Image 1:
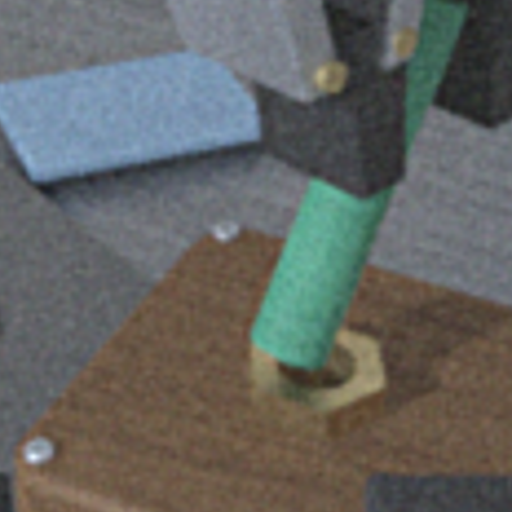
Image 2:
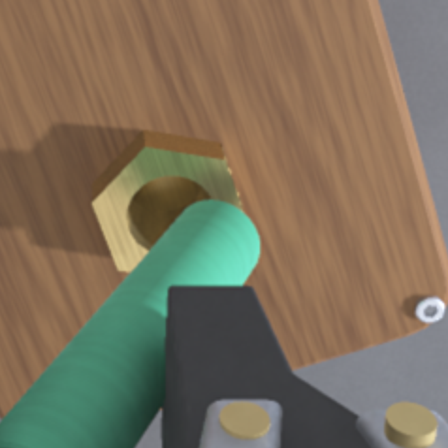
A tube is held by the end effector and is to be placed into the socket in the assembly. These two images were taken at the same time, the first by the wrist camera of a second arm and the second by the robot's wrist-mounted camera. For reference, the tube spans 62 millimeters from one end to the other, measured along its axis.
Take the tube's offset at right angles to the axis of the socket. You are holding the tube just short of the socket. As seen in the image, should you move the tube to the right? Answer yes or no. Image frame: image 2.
No
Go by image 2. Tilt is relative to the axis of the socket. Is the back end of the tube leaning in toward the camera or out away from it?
toward
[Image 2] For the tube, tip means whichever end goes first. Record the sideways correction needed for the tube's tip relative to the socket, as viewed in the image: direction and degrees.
Left, 24°
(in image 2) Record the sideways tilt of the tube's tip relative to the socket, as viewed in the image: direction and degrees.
Right, 24°
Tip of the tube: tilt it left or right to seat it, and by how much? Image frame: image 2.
Left by 24°
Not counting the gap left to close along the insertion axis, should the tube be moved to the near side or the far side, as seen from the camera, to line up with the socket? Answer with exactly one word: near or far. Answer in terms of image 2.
near
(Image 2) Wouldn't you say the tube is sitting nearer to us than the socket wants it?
No
